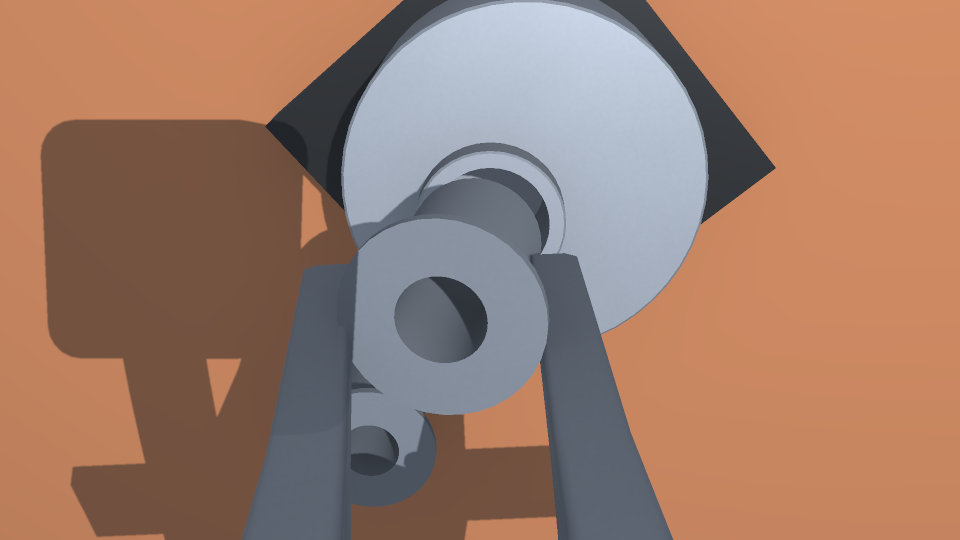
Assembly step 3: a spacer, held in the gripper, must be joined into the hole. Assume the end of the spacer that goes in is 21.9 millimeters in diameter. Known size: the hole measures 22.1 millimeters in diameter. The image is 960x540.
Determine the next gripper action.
Swing the spacer's tail end 7° right, pivoting on its leading end. Shift the spacer 2.4 mm right and 4.0 mm away from the camera. Then push it straight in.
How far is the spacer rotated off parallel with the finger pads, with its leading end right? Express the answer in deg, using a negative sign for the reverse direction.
12
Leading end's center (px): (475, 241)
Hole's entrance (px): (490, 225)
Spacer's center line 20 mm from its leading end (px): (455, 287)
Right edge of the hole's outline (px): (549, 228)
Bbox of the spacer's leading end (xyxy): [411, 178, 541, 301]
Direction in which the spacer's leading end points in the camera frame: [0.15, -0.36, 0.92]
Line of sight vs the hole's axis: 19°
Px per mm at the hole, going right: 5.4
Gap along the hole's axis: 20.3 mm
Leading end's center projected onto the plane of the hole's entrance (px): (478, 204)
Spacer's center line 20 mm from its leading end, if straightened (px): (472, 287)
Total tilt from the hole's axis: 7°
